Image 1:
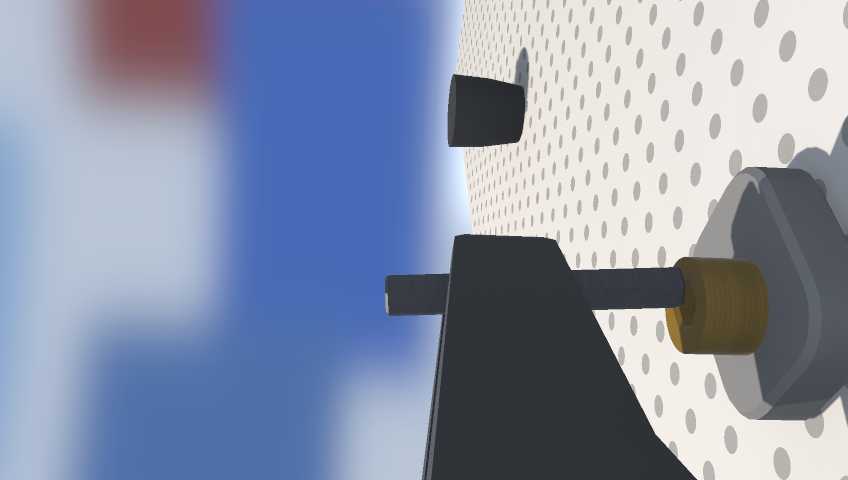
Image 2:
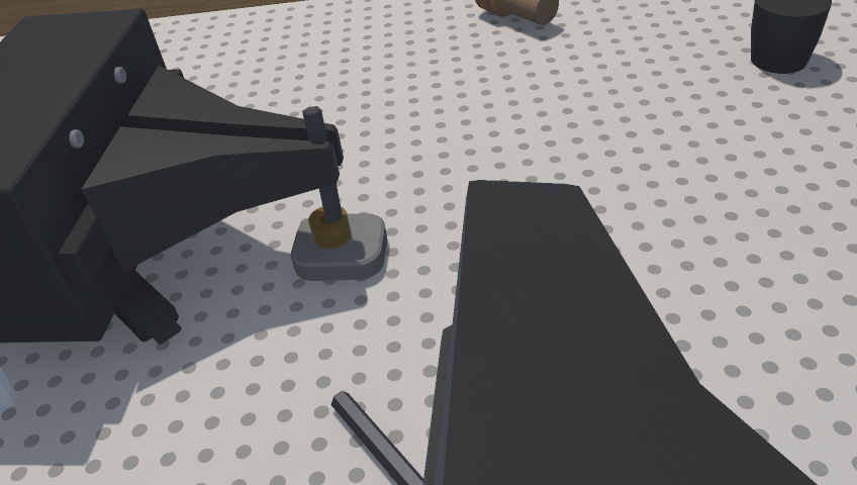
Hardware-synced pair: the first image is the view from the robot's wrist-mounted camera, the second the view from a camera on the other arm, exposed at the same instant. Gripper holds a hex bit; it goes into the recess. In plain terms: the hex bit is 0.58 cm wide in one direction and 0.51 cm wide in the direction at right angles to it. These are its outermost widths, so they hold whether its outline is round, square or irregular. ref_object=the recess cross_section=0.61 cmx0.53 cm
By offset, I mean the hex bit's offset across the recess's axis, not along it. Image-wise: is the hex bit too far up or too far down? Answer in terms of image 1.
Too far up
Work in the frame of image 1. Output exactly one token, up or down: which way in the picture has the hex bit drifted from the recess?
up
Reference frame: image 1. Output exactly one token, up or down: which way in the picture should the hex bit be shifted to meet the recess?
down
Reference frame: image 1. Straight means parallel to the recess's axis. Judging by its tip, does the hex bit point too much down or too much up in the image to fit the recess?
up
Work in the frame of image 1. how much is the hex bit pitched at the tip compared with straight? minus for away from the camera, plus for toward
+4°
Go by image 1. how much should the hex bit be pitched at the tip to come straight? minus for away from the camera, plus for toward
-4°
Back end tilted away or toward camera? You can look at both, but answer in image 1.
away
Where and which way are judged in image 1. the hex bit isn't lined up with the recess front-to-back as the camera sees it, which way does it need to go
forward, toward the camera
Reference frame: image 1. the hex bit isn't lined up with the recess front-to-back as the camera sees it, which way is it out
back, away from the camera
